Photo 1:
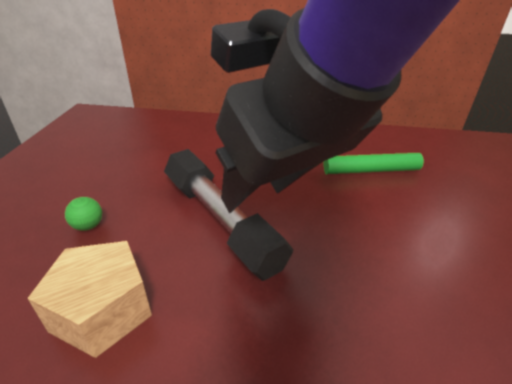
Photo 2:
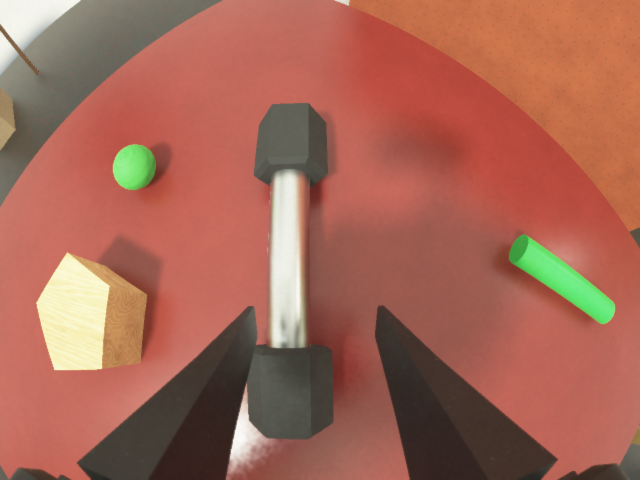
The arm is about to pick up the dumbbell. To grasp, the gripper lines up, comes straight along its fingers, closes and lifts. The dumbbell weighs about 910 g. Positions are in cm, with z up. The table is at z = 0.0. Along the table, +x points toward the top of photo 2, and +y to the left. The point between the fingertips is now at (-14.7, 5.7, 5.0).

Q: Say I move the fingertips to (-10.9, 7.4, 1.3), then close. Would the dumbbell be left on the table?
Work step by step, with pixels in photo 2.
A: Open fingertips: (244, 256) and (333, 256)
Their height above the table: 1.3 cm
Way in: clear.
The fingers overlap it by 2.7 cm from their tips.
Width at the pads: 2.3 cm
Once gripped, the pads press on it head-on.
Weight: about 910 g
Center of mass: (288, 256)
The pads can hold that.
Answer: No

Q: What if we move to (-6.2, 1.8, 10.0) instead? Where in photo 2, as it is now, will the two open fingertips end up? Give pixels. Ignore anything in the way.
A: (349, 87) and (473, 102)

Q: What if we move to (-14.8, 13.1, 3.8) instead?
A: (136, 313) and (223, 321)

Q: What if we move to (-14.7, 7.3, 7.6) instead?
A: (201, 318) and (348, 321)

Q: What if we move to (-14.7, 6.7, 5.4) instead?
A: (233, 320) and (356, 321)
